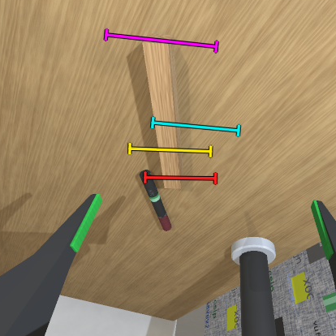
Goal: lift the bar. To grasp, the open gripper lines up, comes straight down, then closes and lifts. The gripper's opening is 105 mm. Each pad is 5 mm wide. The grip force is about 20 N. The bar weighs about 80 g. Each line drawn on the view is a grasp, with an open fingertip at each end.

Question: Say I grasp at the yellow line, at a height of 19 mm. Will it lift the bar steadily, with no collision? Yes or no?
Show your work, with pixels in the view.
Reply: Open fingertips: [129, 148] and [210, 151]
Way in: clear.
The fingers overlap it by 10 mm from their tips.
Width at the pads: 23 mm
Once gripped, the pads press on it head-on.
Weight: about 80 g
Center of mass: [168, 125], 35 mm horizontally from the middle of where it's gripped
The pads can hold that.
Answer: Yes
